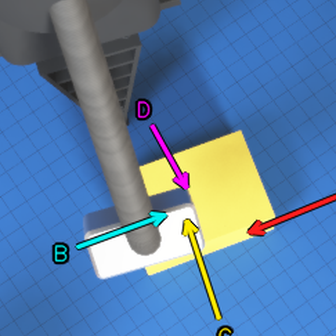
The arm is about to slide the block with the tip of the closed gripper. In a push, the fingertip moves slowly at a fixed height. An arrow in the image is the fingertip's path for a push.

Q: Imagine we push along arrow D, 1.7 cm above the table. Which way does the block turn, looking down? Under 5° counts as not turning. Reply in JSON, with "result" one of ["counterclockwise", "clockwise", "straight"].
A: {"result": "straight"}
